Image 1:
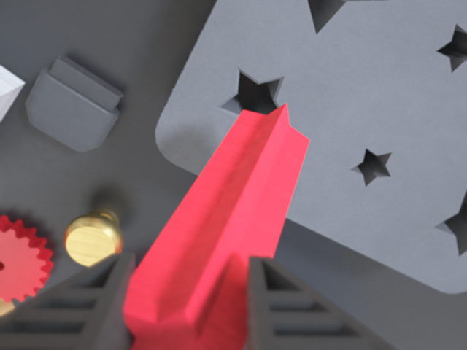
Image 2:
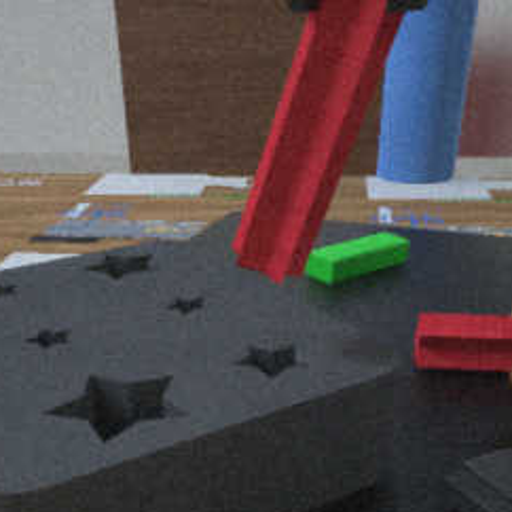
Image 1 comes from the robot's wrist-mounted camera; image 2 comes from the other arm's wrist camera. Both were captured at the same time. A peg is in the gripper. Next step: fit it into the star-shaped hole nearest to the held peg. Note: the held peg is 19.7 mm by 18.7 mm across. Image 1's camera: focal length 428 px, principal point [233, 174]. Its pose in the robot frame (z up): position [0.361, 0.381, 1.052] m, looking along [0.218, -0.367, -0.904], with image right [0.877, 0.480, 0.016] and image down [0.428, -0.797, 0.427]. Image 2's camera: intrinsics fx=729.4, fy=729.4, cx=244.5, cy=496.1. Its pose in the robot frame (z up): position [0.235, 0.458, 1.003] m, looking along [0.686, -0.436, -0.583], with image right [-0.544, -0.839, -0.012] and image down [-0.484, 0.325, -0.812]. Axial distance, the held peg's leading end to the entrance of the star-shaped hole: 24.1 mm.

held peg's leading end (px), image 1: [272, 133]
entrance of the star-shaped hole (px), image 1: [254, 103]
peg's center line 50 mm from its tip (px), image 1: [212, 258]
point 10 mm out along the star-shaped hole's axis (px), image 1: [256, 112]
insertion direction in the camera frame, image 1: [-0.02, -0.43, 0.90]
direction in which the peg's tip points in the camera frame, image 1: [0.29, -0.53, 0.80]
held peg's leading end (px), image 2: [264, 266]
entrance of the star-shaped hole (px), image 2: [272, 358]
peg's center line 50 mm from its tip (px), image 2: [340, 53]
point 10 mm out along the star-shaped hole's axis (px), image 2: [272, 323]
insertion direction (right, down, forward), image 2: [0.01, 0.81, 0.58]
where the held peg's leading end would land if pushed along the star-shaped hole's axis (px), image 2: [263, 353]
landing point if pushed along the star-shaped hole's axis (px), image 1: [265, 108]

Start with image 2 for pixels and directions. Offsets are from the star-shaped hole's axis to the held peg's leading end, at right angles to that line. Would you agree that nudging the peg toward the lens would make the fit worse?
No

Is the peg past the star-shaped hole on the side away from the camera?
Yes

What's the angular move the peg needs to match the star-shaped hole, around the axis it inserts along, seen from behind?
27 degrees clockwise

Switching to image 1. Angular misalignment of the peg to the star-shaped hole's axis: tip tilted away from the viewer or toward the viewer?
toward

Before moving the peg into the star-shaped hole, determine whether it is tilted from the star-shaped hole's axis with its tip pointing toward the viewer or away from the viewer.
toward
